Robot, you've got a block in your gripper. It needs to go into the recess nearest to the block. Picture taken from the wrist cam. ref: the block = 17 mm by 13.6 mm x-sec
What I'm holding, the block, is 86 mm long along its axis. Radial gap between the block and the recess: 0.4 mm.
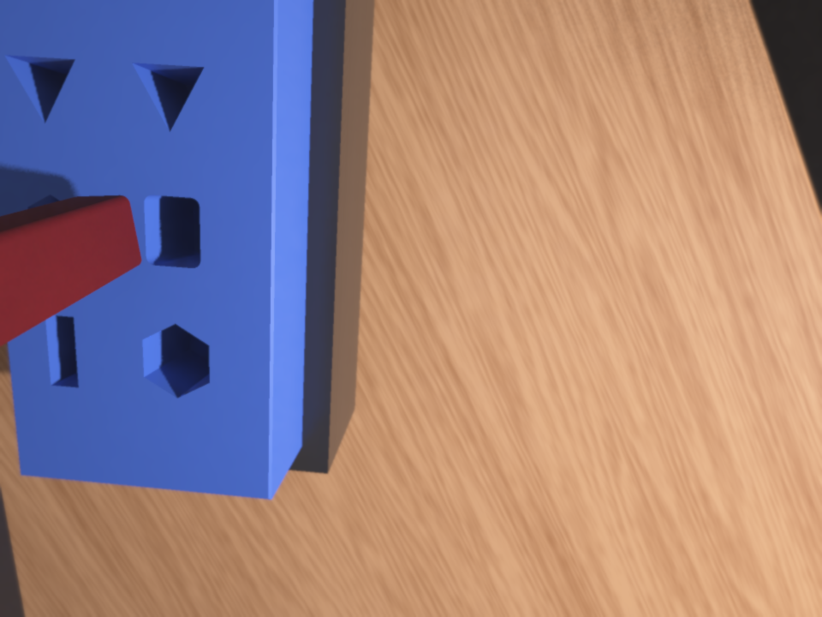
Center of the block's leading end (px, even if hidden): (108, 231)
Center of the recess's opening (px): (172, 232)
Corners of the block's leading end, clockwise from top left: (74, 198), (127, 197), (141, 263), (89, 264)
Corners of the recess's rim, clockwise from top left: (143, 194), (199, 198), (200, 269), (146, 264)
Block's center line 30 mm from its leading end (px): (24, 266)
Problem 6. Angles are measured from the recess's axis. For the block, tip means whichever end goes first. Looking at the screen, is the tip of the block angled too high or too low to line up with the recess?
Too high
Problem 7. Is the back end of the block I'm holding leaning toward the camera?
Yes.
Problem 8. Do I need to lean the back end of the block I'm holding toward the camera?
No.
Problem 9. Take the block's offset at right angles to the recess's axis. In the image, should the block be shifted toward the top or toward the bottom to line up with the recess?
Toward the bottom
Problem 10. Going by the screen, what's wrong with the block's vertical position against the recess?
It's high
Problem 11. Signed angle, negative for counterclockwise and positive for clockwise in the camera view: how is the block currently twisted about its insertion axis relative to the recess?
-5°
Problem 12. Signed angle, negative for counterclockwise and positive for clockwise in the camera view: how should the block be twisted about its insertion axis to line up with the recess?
5°
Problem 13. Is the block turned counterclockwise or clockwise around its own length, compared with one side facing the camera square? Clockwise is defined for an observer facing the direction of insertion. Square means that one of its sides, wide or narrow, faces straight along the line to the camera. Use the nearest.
Clockwise
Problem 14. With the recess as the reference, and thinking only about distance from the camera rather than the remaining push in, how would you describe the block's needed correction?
Closer to the camera
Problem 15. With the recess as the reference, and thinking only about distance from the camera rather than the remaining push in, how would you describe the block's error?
Further from the camera than the target
